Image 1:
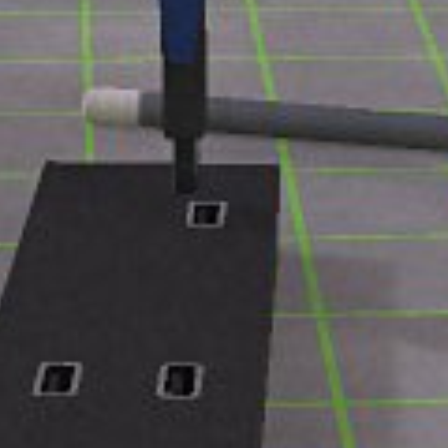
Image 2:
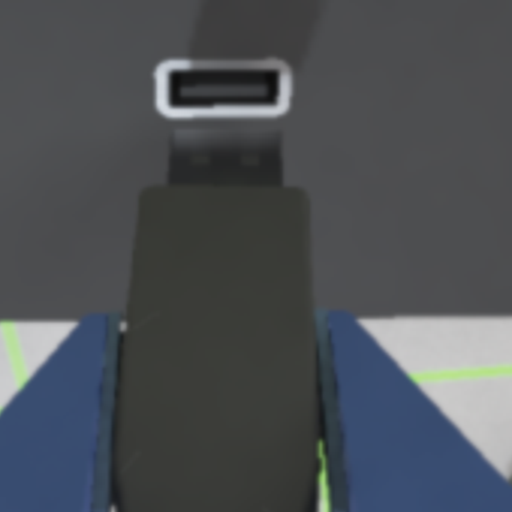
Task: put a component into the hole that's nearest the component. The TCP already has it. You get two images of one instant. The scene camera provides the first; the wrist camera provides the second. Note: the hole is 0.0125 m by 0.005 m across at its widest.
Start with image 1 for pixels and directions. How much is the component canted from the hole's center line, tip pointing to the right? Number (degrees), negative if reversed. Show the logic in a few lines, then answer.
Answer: Tip at (187, 186)
20 mm back along its center line: (185, 89)
If it were straight, that would be at (187, 90)
The difference has a component of 2.0 px to the left
At about 5.13 px/mm, that's 2.0 / 5.13 = 0.4 mm
Its rear end leans asin(0.4 / 20) = 1° that way, so its tip points to the right
So: 1

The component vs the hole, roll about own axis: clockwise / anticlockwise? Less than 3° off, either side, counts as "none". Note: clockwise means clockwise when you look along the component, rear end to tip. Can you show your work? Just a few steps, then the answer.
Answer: Across its tip, its midline runs from (175, 186) to (198, 186)
Matched to the hole, that would run from (175, 186) to (198, 186)
So it's rolled about 0°
So: none
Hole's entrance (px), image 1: (206, 213)
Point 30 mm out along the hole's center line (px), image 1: (206, 68)
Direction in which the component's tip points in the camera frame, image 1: [-0.01, 0.96, 0.26]
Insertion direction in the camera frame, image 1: [-0.03, 0.96, 0.29]
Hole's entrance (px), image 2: (223, 88)
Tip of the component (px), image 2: (226, 145)
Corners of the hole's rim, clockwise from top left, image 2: (166, 69), (279, 68), (279, 106), (167, 108)
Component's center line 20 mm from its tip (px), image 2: (222, 265)
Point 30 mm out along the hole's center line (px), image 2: (227, 260)
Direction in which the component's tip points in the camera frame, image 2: [0.04, -0.62, 0.79]
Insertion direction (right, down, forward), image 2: [0.00, -0.60, 0.80]
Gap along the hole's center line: 5.7 mm
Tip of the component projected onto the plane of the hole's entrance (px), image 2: (225, 116)
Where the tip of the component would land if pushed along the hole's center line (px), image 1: (187, 213)

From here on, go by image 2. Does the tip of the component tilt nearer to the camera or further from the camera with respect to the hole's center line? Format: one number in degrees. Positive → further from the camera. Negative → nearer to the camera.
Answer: -1
